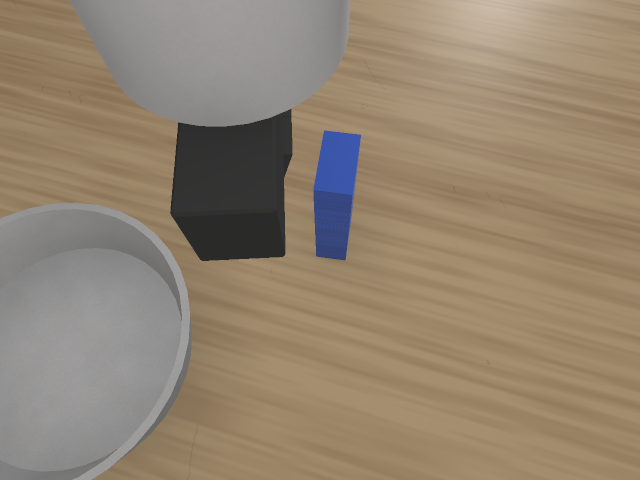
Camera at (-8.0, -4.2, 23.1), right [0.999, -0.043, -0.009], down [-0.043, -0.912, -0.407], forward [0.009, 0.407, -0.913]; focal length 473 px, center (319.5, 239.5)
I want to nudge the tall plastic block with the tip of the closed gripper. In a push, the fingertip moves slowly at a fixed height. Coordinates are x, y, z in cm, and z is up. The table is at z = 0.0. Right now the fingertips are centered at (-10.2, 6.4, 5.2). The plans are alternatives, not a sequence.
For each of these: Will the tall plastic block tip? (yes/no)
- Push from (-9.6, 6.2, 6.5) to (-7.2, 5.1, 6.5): yes
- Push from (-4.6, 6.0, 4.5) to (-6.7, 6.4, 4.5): yes
